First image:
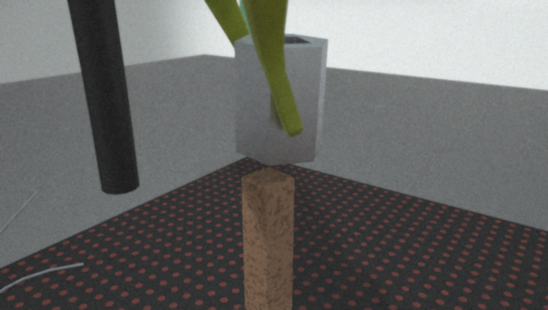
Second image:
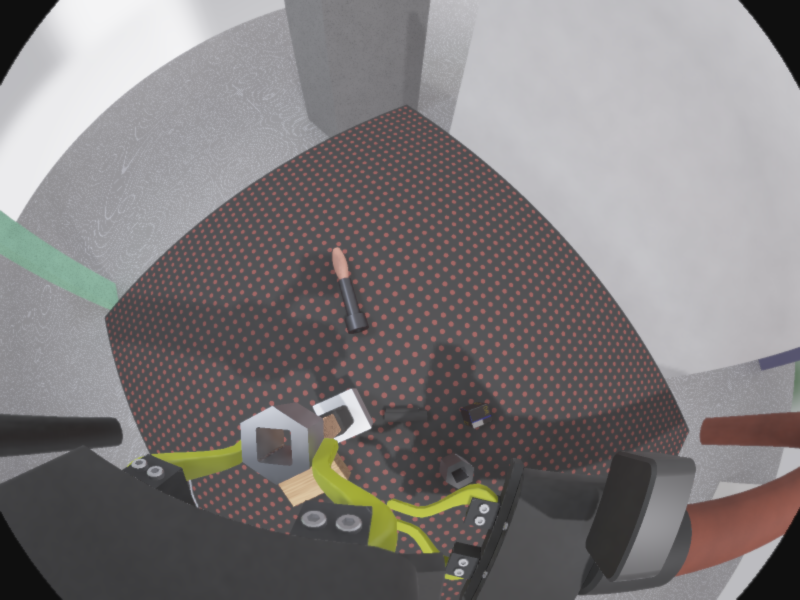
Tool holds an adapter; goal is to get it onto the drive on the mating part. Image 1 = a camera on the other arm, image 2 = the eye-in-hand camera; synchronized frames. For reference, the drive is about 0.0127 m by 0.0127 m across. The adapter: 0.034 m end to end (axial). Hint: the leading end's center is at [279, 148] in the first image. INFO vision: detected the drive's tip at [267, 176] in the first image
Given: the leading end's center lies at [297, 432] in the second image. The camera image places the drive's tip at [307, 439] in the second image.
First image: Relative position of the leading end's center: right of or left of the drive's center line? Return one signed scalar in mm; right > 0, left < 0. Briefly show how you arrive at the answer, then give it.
Leading end at [279, 148], drive at [267, 176]
Gap along the axis ≈ 8.1 mm
Pushed straight on, it lands at [279, 171]
Its miss has a component of 11.5 px right
Scale that way ≈ 3.06 px/mm
Offset = 11.5 / 3.06 = 3.8 mm
Answer: 3.8

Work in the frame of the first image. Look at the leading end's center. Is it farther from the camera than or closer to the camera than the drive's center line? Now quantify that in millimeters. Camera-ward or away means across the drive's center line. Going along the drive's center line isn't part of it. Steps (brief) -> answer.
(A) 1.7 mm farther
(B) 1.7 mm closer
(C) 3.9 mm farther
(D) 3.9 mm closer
The first image: leading end at [279, 148], drive at [267, 176]
The second image: leading end at [297, 432], drive at [307, 439]
Let g be the gap along the axis, d the offset away from the first image's camera, and s the offset to the right in the first image
s ≈ 3.8 mm
In the first image it looks 9.0 mm out along the axis: 0.92 g + 0.4 d - 0.01 s = 9.0
In the second image it looks -5.4 mm across the axis (down is positive): -0.79 d - 0.62 s = -5.4
Solving: g = 8.1 mm, d = 3.9 mm
Answer: C

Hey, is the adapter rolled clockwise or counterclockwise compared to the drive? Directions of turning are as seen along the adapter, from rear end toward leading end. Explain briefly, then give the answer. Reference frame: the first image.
Across its leading end, its midline runs from [238, 152] to [318, 144]
Matched to the drive, that would run from [246, 158] to [308, 138]
So it's rolled about 25° clockwise
Answer: Clockwise

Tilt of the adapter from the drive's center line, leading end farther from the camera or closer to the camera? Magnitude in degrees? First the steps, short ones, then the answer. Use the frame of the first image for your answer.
If it were straight, the adapter would be seen about 70° from end-on
It's seen about 67° from end-on
Its rear end leans 70 - 67 = 3° closer to the camera, so its leading end points farther from the camera
Answer: Farther, 3 degrees
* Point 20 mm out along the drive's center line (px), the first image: [267, 115]
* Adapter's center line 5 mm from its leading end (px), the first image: [279, 133]
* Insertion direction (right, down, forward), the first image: [0.00, 0.94, 0.35]
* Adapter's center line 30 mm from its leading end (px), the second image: [277, 444]
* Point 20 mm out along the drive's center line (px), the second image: [295, 447]
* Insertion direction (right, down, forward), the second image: [-0.05, 0.31, 0.95]
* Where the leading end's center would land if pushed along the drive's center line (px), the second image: [302, 430]

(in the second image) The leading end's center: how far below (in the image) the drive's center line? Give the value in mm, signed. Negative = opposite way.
-4.6

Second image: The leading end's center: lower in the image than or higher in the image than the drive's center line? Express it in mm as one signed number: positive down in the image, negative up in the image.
-4.6
